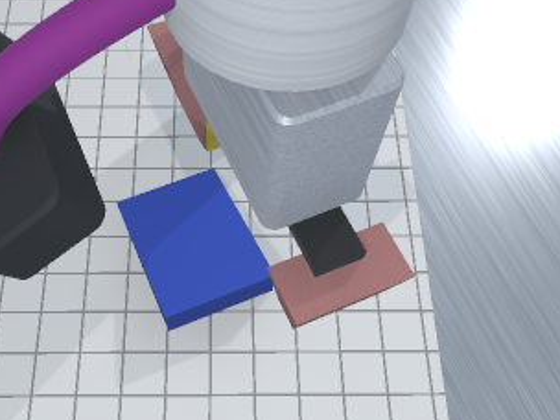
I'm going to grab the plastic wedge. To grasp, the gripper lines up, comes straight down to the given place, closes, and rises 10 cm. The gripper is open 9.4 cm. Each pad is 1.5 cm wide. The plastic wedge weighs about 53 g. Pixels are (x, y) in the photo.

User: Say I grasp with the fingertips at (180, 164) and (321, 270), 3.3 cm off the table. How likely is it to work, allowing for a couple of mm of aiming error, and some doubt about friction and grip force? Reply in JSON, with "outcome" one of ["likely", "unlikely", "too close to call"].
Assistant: {"outcome": "unlikely"}
